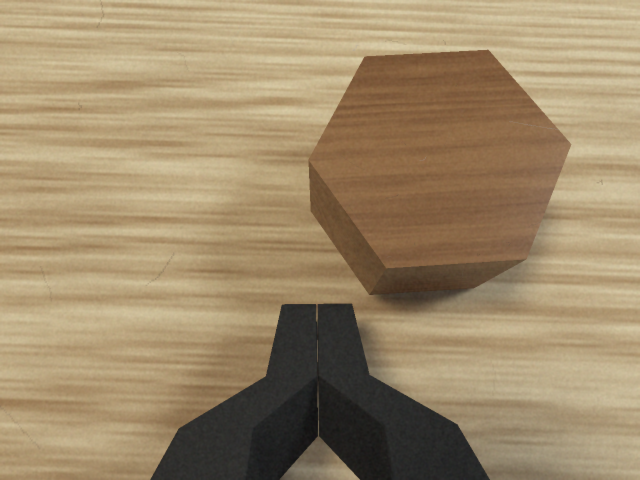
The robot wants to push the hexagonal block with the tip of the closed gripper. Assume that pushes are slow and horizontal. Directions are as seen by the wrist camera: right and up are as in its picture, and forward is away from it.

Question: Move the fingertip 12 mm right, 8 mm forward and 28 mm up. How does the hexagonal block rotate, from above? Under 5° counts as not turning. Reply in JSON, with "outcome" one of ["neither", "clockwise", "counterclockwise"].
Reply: {"outcome": "clockwise"}

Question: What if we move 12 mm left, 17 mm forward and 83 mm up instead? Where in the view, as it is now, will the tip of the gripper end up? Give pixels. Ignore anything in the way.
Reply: (277, 38)

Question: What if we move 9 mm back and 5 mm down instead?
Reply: (317, 361)
